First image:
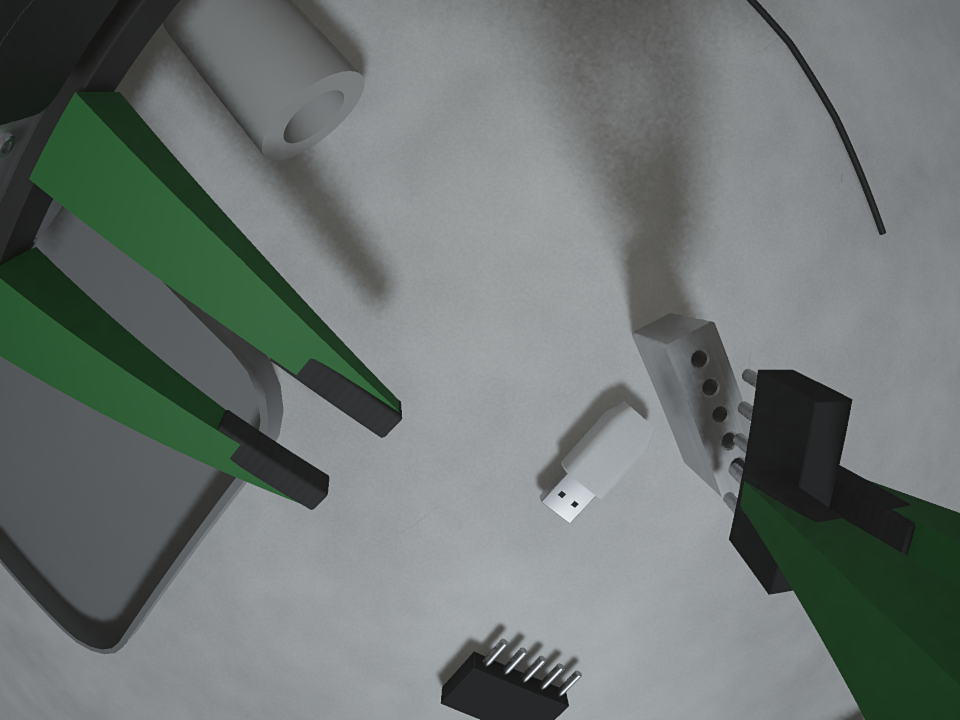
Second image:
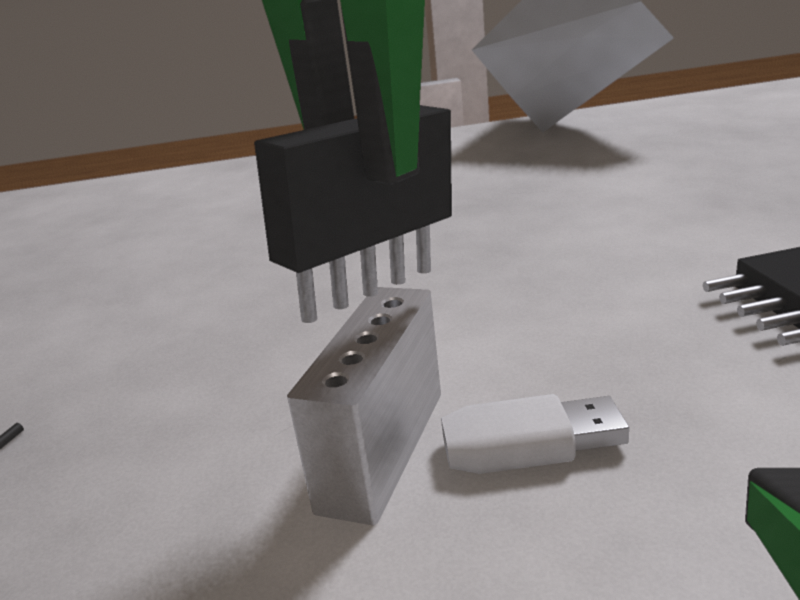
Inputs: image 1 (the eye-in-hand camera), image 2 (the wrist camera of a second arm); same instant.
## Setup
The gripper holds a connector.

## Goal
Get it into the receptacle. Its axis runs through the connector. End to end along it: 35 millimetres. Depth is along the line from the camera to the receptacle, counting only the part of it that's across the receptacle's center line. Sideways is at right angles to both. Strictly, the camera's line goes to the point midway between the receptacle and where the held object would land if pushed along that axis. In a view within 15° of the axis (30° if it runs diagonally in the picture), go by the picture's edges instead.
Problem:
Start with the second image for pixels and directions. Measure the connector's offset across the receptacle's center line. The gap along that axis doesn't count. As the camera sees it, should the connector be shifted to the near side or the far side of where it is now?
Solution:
the near side
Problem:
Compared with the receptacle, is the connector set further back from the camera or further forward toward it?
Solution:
Further back
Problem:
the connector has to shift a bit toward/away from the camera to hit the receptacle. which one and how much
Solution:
toward, 3.7 mm
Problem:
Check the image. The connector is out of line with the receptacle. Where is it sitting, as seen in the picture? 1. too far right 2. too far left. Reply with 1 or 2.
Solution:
1
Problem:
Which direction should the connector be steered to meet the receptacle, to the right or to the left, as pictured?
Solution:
It should be steered to the left.
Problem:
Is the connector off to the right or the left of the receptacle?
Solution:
It's off to the right.
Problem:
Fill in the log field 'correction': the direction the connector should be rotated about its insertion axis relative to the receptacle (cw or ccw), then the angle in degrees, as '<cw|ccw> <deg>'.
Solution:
ccw 27
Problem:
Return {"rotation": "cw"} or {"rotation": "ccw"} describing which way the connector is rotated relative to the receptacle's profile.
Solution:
{"rotation": "cw"}
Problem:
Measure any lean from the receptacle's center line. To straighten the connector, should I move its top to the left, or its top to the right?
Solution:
Top to the left
